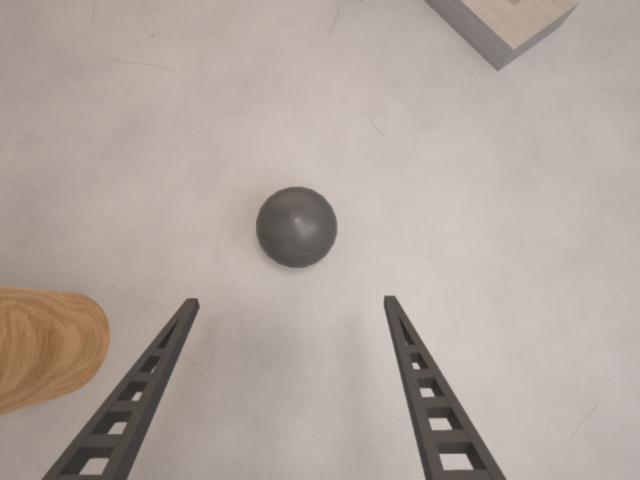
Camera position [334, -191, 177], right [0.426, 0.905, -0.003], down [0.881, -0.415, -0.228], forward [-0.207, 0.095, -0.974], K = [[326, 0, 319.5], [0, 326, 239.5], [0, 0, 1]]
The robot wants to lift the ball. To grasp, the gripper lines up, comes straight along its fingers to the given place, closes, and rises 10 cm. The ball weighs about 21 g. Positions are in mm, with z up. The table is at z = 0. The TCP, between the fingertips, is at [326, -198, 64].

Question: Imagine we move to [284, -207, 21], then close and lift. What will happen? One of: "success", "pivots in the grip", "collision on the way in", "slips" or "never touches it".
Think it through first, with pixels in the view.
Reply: Open fingertips: [184, 236] and [312, 234]
Their height above the table: 21 mm
Way in: a finger hits the ball at [311, 251].
Answer: collision on the way in
